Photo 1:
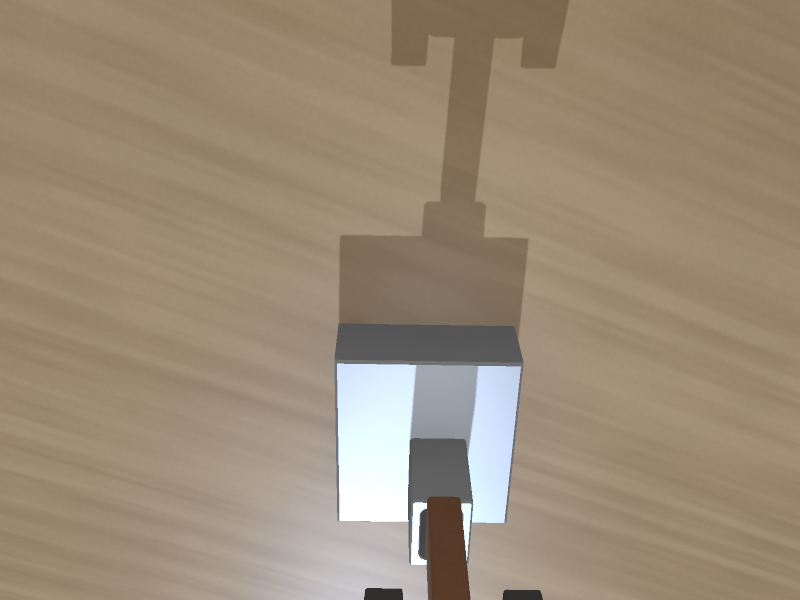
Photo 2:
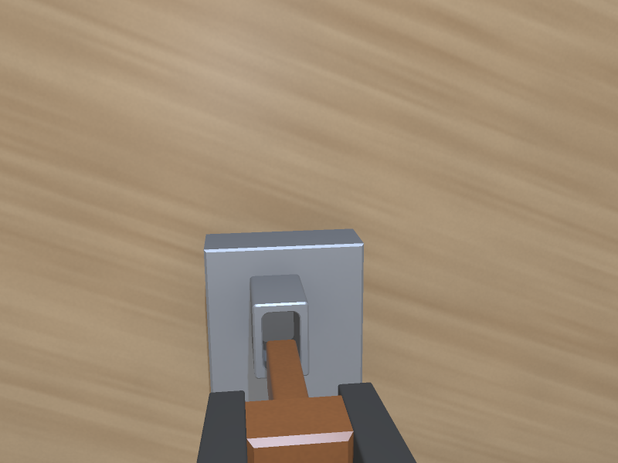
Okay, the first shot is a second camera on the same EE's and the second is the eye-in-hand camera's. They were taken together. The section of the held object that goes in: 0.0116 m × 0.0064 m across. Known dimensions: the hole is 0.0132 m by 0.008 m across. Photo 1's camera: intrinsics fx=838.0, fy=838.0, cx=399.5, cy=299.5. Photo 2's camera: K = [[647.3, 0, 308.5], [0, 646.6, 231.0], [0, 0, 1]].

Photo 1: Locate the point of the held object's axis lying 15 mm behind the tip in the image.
(447, 579)

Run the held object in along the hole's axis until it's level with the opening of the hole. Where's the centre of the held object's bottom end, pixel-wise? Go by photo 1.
(442, 515)

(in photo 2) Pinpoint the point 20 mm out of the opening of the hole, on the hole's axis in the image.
(289, 385)

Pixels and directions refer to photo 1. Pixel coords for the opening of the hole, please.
(440, 534)

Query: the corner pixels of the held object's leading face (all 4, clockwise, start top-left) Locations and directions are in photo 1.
(427, 496), (461, 496), (457, 542), (425, 541)

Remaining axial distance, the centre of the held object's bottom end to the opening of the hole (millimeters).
1.1 mm

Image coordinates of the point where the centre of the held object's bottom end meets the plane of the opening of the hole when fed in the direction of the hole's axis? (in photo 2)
(281, 362)

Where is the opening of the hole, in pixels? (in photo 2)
(281, 341)

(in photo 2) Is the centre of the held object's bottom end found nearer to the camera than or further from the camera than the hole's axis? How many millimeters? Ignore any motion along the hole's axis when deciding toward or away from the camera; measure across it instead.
further, 4.9 mm

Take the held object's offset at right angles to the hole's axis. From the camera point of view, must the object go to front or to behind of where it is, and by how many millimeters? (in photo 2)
To front, 4.9 mm

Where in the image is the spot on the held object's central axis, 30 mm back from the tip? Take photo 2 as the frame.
(294, 443)

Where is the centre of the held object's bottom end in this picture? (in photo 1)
(442, 519)

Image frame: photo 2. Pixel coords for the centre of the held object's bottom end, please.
(281, 365)

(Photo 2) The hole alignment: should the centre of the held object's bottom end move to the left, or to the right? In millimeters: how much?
right, 0.9 mm

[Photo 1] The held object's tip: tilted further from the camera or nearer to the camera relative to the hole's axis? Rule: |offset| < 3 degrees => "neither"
neither

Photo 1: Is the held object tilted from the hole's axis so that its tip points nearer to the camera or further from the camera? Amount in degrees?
0 degrees
